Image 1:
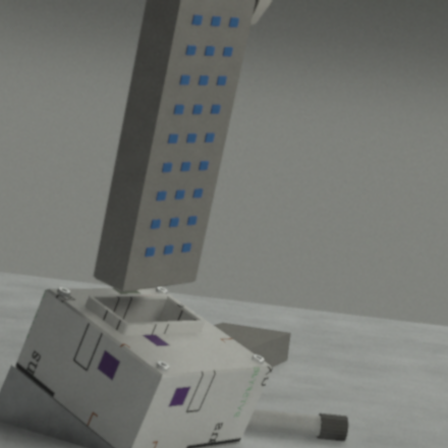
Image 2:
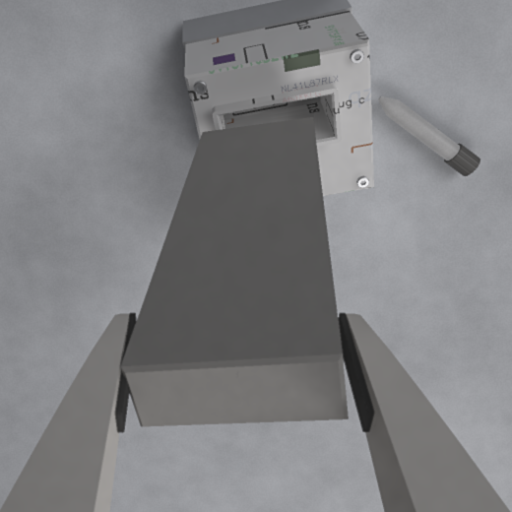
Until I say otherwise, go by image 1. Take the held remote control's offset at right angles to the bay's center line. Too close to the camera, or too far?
Too close.
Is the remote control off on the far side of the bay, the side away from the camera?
No
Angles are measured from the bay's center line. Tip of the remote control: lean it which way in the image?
Left
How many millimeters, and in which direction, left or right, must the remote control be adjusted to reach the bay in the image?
6 mm, right
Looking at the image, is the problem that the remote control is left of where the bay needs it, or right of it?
It's left of it.
